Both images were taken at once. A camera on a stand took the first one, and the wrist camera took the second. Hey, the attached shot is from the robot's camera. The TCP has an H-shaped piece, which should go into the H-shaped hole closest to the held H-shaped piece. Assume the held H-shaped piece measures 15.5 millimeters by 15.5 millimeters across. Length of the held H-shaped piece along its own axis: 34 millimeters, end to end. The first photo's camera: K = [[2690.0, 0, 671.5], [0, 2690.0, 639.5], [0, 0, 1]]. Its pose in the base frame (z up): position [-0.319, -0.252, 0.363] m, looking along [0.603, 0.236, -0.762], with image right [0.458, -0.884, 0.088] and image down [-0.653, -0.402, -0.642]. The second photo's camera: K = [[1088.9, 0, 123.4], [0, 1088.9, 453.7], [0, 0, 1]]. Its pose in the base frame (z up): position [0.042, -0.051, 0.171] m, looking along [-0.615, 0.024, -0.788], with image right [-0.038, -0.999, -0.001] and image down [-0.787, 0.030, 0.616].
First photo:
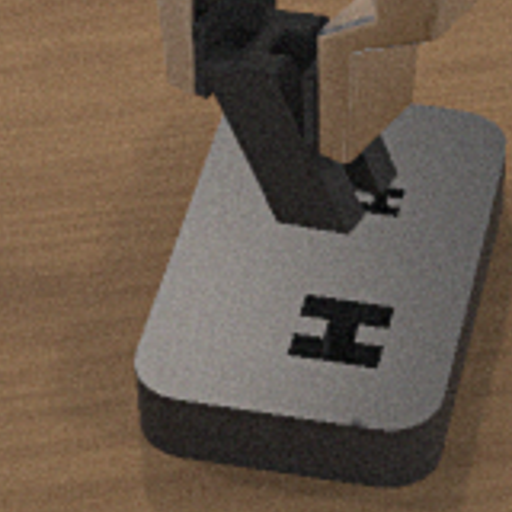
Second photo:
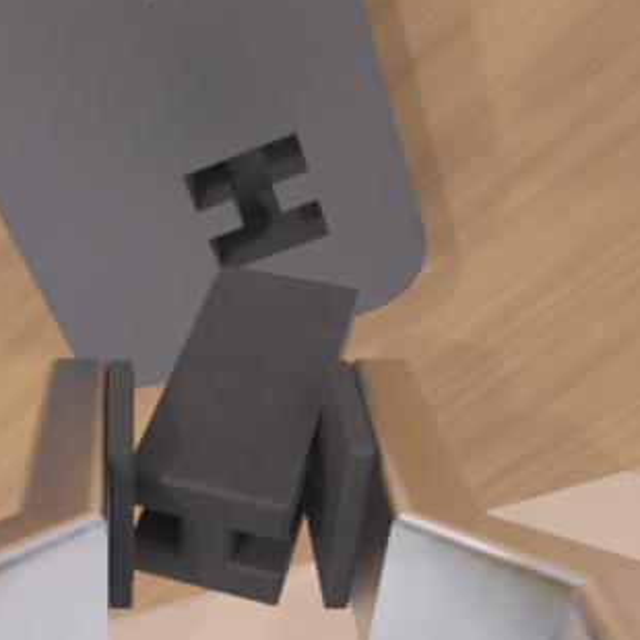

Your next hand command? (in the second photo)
Swing the H-shaped piece's back end 21° right and 3° closer to the camera, pivoting on its tip. Twist it 23° counterclockwise, as seen from its back end. Move the H-shaped piece 0.9 mm closer to the camera. Then slide it straight in.
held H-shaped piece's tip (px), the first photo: (338, 200)
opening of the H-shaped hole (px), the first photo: (341, 331)
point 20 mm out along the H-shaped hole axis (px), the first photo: (340, 245)
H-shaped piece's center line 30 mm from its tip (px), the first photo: (271, 57)
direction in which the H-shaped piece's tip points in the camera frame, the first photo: [0.27, 0.65, 0.71]
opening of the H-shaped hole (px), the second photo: (257, 205)
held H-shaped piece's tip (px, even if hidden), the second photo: (284, 327)
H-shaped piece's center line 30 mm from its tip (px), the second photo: (214, 514)
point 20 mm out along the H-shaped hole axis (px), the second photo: (272, 276)
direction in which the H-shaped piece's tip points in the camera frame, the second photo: [0.32, -0.69, 0.65]
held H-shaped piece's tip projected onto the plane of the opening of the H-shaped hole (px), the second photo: (258, 211)
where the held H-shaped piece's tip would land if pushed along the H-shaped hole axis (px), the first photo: (340, 334)
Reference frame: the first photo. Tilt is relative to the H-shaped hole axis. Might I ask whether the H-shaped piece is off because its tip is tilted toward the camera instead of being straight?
Yes
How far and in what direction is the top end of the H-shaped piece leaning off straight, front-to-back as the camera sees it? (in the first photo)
4° away from the camera
